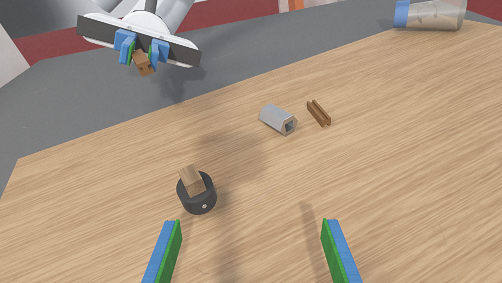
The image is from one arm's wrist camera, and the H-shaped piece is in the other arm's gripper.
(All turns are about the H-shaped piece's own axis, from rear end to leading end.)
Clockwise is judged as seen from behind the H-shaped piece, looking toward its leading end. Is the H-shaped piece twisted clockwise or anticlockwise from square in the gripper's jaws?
clockwise
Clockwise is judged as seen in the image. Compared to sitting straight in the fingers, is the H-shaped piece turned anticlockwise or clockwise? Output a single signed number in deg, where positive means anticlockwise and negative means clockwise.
31.8
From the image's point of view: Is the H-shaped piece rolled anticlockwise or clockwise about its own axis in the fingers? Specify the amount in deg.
anticlockwise, 31.8°
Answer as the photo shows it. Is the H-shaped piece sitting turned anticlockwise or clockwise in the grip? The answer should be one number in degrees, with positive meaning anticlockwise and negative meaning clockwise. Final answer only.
31.8
